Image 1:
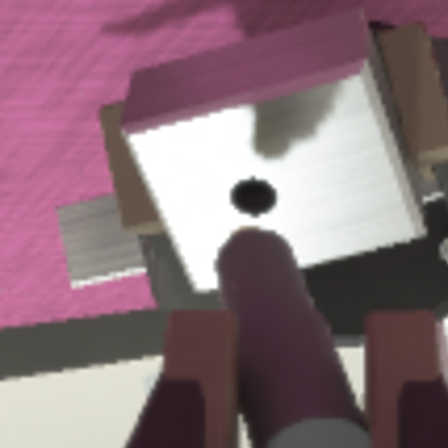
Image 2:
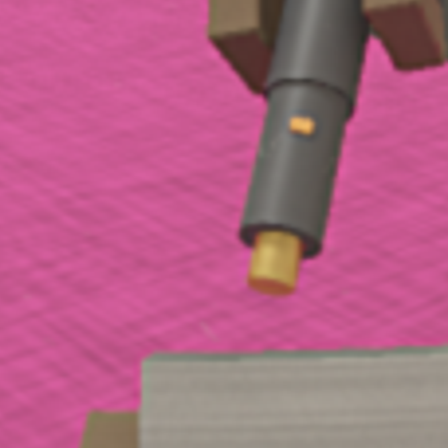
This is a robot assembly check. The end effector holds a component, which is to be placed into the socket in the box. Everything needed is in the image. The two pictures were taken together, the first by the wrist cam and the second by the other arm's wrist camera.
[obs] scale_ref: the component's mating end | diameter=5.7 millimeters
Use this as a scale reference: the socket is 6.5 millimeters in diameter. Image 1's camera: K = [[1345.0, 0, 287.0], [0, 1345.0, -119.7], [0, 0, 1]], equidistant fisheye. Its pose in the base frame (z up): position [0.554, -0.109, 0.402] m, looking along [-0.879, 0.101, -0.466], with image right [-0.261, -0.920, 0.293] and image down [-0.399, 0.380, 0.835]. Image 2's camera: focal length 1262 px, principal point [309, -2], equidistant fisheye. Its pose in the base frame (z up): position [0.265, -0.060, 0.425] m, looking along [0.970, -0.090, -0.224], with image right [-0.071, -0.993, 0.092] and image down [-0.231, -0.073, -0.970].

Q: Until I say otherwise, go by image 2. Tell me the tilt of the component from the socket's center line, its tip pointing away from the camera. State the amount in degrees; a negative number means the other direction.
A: -5.5
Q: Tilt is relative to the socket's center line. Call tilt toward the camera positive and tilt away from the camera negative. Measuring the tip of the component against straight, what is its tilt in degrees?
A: +5.5°
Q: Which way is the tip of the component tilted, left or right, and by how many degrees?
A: Left, 12.4 degrees
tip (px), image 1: [247, 242]
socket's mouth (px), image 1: [253, 197]
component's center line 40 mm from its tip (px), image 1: [303, 423]
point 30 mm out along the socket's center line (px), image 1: [244, 345]
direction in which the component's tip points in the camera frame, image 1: [-0.16, -0.21, 0.96]
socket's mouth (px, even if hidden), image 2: [274, 377]
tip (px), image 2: [270, 287]
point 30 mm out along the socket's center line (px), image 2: [268, 128]
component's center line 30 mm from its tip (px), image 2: [317, 65]
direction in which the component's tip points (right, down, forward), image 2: [-0.18, 0.80, -0.57]
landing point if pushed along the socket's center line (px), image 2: [272, 377]
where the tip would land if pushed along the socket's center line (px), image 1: [250, 195]
